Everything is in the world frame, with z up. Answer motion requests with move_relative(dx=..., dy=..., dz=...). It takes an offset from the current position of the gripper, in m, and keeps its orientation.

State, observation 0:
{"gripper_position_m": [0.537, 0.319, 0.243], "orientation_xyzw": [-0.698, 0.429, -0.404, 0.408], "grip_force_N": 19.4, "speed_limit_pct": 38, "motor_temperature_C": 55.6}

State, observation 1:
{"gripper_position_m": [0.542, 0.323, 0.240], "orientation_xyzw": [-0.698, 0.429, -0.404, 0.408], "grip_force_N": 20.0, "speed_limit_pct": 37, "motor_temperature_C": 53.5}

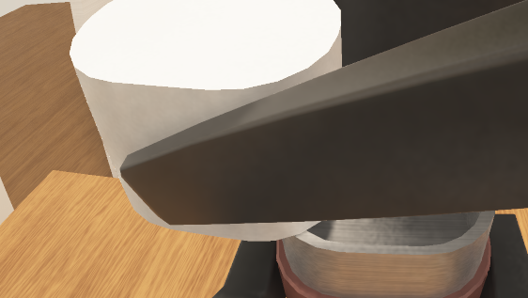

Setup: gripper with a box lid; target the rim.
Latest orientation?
[-0.698, 0.429, -0.404, 0.408]
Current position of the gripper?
[0.542, 0.323, 0.240]
